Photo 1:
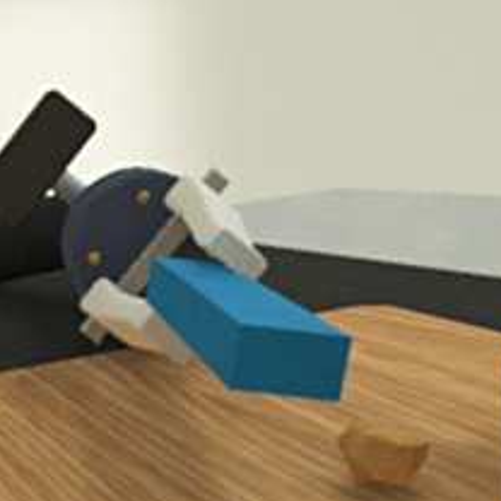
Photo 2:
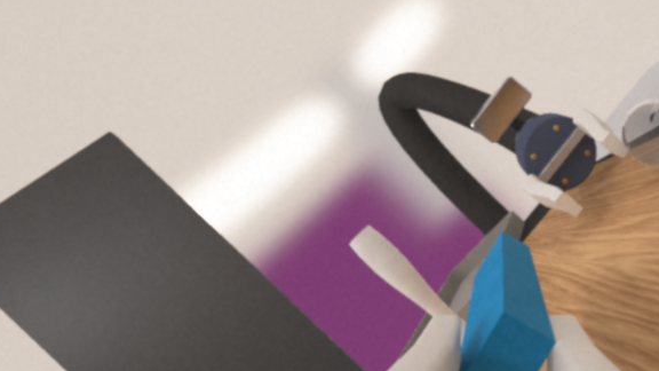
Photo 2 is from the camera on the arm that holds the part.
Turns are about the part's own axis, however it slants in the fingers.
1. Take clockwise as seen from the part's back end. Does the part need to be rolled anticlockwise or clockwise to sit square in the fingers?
Anticlockwise
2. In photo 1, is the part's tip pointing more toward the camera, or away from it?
Toward
